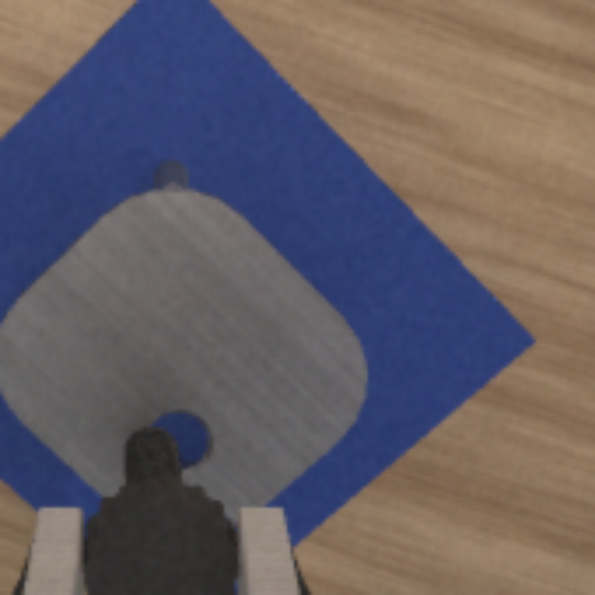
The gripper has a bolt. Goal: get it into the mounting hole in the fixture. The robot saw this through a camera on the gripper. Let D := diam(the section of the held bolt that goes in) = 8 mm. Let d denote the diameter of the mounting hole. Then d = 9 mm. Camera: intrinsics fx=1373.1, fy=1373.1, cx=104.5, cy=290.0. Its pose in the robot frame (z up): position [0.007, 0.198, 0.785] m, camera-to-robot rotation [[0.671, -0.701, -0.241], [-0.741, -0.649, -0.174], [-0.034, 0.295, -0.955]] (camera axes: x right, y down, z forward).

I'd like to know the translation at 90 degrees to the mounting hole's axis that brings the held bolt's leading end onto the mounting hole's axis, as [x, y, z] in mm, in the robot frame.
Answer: [3.0, -2.4, 0.0]

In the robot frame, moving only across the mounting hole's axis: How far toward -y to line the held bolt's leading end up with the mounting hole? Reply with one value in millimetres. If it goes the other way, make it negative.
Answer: +2

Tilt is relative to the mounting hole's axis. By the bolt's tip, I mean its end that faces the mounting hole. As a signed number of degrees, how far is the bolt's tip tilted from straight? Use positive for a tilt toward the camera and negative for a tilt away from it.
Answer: +4°

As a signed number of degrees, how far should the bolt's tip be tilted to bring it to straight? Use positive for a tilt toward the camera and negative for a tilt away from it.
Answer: -4°

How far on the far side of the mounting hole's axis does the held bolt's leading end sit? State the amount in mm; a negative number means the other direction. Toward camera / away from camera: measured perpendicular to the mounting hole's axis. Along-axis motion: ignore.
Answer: +1

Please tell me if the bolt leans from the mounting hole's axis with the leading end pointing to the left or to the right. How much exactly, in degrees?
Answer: Left, 2 deg

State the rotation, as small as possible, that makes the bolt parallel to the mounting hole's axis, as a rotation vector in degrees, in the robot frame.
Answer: [-4, 1, 0]

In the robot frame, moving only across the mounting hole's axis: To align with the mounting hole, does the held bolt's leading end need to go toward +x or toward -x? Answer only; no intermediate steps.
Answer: +x

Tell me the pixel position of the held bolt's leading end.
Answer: (151, 449)

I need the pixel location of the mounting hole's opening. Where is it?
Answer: (177, 443)

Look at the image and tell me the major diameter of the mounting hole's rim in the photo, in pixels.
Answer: 63 px

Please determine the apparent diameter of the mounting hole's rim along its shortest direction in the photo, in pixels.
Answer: 58 px

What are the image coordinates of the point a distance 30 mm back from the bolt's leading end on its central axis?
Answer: (161, 563)

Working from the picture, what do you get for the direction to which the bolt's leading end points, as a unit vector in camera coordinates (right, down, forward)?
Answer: [-0.01, -0.35, 0.94]

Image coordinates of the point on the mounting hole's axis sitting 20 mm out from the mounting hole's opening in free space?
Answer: (180, 505)

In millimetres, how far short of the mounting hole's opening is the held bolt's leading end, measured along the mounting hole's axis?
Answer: 1 mm

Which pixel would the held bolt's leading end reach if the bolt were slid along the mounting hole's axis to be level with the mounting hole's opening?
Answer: (151, 446)

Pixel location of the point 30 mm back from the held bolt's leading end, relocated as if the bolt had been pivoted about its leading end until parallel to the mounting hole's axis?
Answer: (150, 550)

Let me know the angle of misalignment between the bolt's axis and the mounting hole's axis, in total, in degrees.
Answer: 4 deg
